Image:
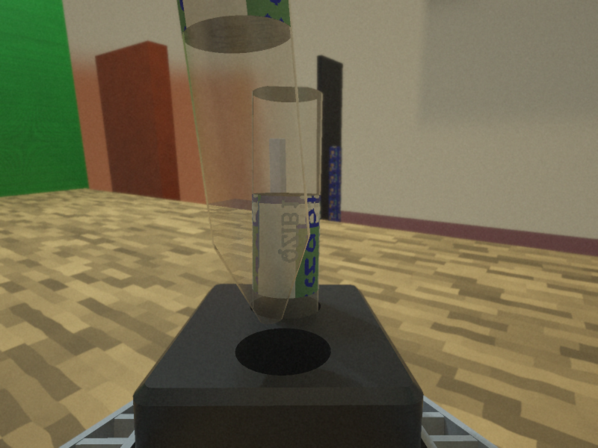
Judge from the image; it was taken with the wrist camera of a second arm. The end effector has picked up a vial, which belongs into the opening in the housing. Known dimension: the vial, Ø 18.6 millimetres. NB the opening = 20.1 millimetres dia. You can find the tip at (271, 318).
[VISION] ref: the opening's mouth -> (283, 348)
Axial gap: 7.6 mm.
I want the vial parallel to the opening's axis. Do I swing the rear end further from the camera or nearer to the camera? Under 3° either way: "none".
Further

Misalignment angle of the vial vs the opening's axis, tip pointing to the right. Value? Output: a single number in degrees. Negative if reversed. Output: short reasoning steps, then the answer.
Tip at (271, 318)
50 mm back along its center line: (240, 52)
If it were straight, that would be at (272, 58)
The difference has a component of 30.2 px to the left
At about 5.65 px/mm, that's 30.2 / 5.65 = 5.3 mm
Its rear end leans asin(5.3 / 50) = 6° that way, so its tip points to the right
=> 6

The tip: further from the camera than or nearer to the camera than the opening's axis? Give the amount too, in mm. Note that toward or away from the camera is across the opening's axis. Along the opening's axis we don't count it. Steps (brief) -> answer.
Tip at (271, 318), opening at (283, 348)
Gap along the axis ≈ 7.6 mm
Pushed straight in, it lands at (271, 354)
Its miss has a component of 5.3 px nearer to the camera
Scale that way ≈ 2.4 px/mm
Offset = 5.3 / 2.4 = 2.2 mm
=> Nearer, 2.2 mm
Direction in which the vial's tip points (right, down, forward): [0.09, 0.98, 0.20]
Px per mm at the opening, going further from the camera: 2.3
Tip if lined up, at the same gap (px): (283, 314)
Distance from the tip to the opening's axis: 3.4 mm
